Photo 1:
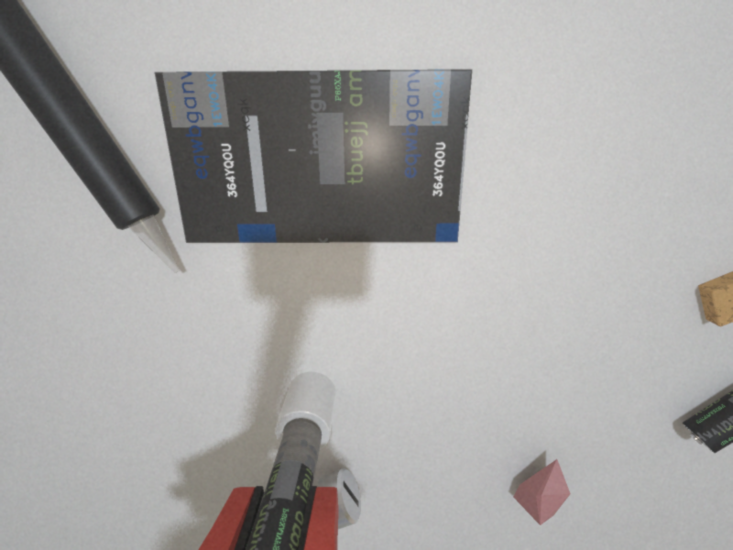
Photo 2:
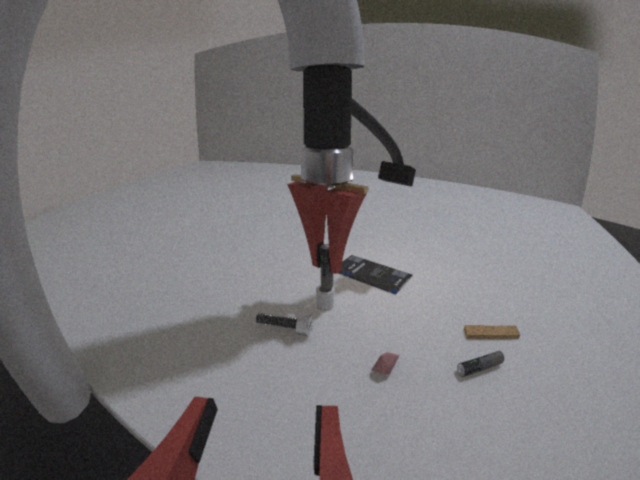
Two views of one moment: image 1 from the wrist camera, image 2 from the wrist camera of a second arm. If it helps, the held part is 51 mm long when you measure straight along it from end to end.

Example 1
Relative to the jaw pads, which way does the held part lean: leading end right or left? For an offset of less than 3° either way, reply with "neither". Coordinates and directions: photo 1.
neither

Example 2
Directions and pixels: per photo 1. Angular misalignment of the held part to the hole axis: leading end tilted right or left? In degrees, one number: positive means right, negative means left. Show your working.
Leading end at [302, 435]
30 mm back along its center line: [282, 515]
If it were straight, that would be at [283, 515]
The difference has a component of 1.7 px left
At about 3.4 px/mm, that's 1.7 / 3.4 = 0.5 mm
Its tail end leans asin(0.5 / 30) = 1° that way, so its leading end points right
Final answer: 1

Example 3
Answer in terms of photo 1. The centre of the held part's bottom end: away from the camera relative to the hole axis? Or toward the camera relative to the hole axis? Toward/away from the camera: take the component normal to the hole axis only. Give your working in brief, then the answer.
Photo 1: leading end at [302, 435], hole at [302, 433]
Photo 2: leading end at [326, 286], hole at [325, 288]
Let g be the gap along the axis, d the offset away from photo 1's camera, and s the offset to the right in photo 1
s ≈ 0.4 mm
In photo 1 it looks 0.6 mm out along the axis: 0.72 g + 0.69 d = 0.6
In photo 2 it looks 3.2 mm out along the axis: 0.83 g - 0.35 d - 0.43 s = 3.2
Solving: g = 3.1 mm, d = -2.3 mm
Final answer: toward

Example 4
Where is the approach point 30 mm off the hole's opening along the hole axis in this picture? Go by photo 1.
[283, 510]

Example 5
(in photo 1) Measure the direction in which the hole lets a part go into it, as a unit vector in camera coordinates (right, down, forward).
[0.01, -0.33, 0.94]

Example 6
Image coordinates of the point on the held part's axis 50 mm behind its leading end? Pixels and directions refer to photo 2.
[326, 246]

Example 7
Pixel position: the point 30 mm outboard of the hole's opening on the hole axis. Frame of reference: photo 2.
[325, 266]

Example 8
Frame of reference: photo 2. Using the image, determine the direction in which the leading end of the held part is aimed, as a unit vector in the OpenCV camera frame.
[0.01, 0.92, 0.39]

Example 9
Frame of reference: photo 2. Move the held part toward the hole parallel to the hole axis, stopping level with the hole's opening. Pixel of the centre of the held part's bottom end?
[326, 288]

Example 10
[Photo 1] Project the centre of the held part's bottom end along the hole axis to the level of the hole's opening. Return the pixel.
[304, 429]
